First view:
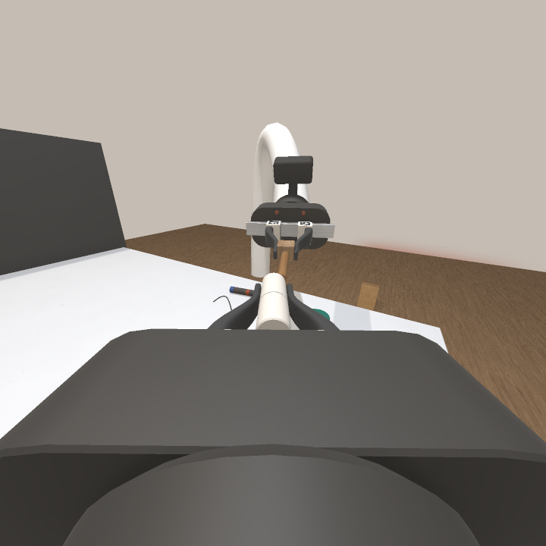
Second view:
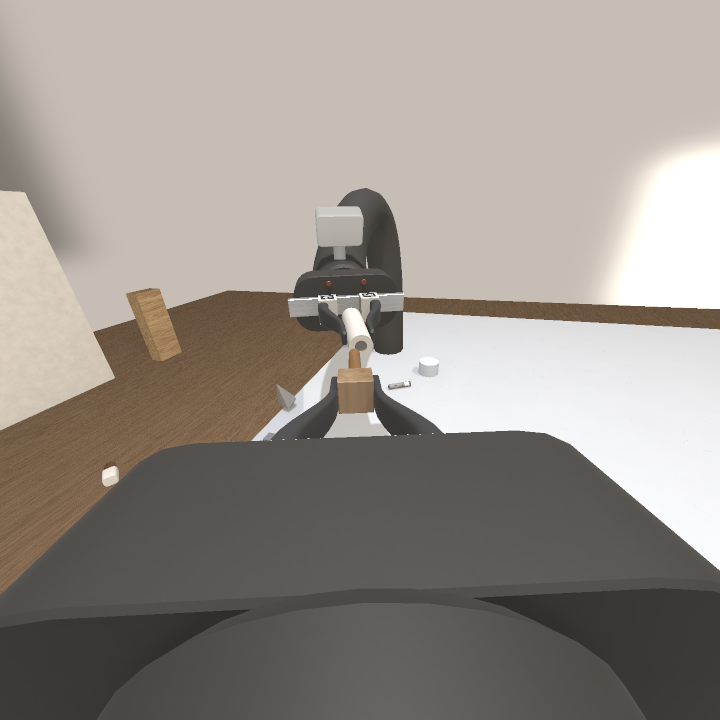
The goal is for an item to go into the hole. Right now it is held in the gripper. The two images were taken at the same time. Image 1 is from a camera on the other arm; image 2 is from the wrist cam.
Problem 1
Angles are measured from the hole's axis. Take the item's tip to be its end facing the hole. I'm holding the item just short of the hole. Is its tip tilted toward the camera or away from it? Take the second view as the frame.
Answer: Away from the camera.

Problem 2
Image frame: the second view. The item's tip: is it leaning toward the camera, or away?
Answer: away

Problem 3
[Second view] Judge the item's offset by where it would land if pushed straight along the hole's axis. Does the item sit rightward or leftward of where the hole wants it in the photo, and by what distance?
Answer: Leftward, 6 mm

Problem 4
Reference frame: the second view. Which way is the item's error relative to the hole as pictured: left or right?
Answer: Left

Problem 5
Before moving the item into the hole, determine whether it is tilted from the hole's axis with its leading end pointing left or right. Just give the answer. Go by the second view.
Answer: Right
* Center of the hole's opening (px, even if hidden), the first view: (273, 283)
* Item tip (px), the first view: (281, 278)
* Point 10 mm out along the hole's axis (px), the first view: (273, 278)
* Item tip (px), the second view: (354, 353)
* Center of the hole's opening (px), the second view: (361, 346)
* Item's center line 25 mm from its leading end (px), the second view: (354, 367)
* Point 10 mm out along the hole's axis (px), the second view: (363, 352)
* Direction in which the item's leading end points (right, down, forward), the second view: [-0.03, -0.34, 0.94]
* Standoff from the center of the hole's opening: 10 mm
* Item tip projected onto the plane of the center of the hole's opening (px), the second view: (352, 347)
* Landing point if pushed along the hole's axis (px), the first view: (281, 283)

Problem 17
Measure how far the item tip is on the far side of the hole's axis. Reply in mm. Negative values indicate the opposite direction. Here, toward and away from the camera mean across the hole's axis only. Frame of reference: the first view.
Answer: 0

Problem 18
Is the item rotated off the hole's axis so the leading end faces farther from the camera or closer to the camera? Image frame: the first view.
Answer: Farther

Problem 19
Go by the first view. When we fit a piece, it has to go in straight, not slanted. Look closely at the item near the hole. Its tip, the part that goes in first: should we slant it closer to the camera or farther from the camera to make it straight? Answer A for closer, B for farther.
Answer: A
